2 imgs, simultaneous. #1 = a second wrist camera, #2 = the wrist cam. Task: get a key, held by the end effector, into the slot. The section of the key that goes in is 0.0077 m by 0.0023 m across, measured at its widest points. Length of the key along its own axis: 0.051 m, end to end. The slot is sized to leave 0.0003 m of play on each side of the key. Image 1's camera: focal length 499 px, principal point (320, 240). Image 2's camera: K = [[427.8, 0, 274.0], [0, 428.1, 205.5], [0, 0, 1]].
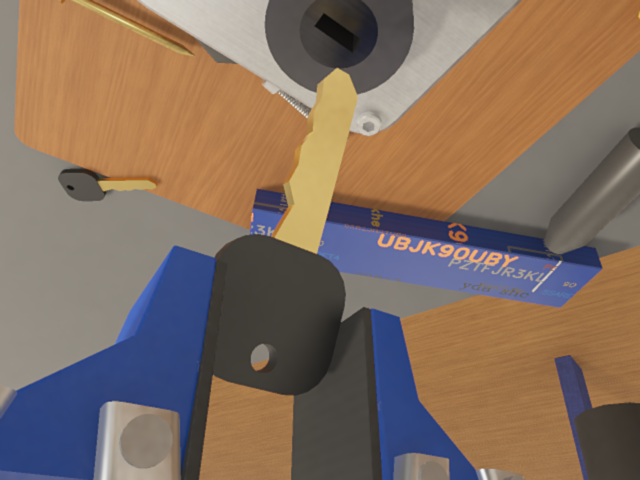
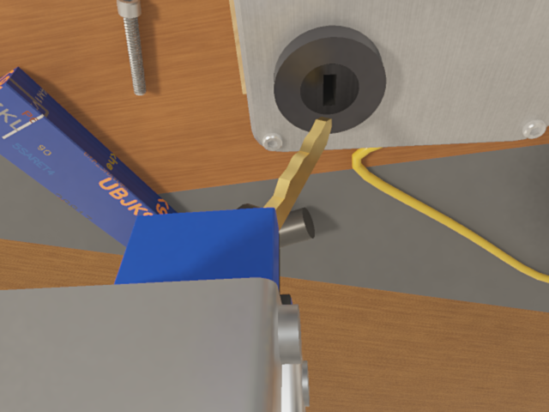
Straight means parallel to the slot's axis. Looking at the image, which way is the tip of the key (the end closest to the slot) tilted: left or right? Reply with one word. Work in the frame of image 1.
right
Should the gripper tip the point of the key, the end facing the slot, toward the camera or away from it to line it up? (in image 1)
Away from it
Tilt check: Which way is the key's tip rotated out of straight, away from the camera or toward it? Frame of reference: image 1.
The tip is rotated 24° toward the camera.
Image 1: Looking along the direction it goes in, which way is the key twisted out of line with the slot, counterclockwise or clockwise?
It's twisted 2° counterclockwise out of line.
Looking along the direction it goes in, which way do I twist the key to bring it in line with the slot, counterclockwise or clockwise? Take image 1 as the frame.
Twist it 2° clockwise.
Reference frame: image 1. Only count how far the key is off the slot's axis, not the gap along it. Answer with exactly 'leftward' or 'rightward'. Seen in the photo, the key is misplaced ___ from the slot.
rightward
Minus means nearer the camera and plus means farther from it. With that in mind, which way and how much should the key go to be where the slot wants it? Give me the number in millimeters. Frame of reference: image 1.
-2 mm
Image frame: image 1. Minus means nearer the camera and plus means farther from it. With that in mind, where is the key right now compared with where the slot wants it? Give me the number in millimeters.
+2 mm
